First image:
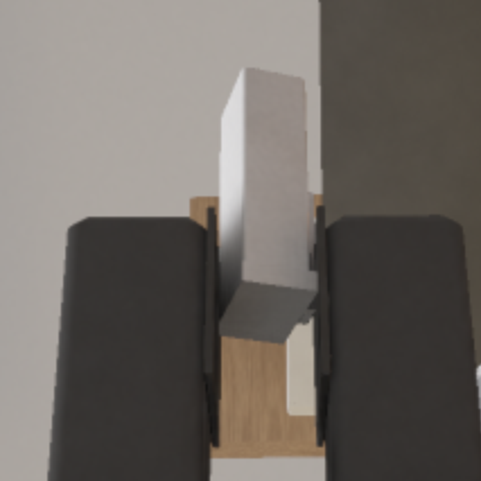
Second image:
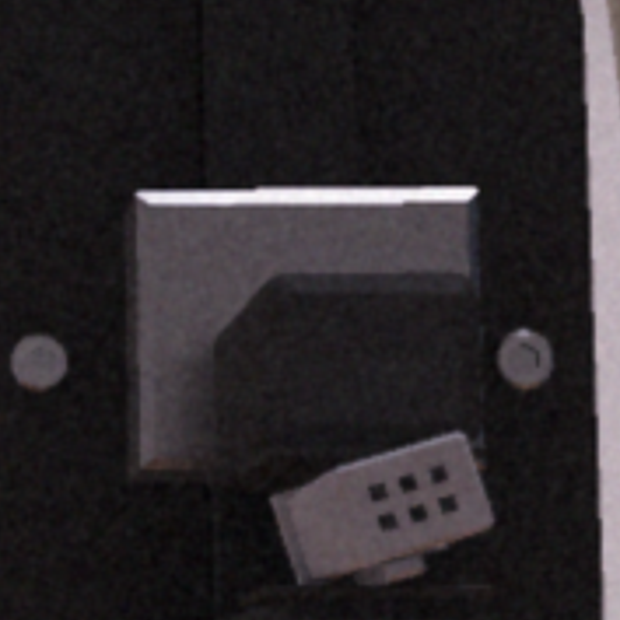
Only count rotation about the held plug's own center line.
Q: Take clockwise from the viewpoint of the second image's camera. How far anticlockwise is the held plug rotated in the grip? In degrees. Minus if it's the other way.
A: 17
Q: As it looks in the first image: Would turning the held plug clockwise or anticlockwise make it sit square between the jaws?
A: Anticlockwise
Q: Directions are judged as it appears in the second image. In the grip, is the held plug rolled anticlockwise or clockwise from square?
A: Anticlockwise
